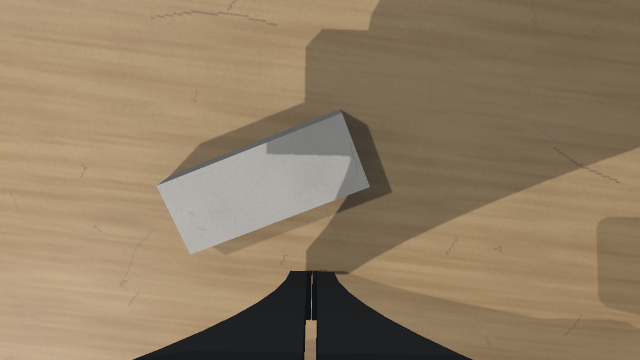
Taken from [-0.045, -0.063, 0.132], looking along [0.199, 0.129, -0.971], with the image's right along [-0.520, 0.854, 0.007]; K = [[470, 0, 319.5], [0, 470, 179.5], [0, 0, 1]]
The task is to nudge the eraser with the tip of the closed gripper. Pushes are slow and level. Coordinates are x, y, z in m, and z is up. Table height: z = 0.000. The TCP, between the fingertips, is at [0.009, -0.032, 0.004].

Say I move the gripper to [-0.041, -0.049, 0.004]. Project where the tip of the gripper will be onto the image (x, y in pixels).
[354, 104]

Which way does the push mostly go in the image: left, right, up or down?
up

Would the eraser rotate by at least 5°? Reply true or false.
true

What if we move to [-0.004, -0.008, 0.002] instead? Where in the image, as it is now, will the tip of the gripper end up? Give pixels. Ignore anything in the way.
[404, 284]

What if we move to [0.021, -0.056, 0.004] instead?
[222, 276]
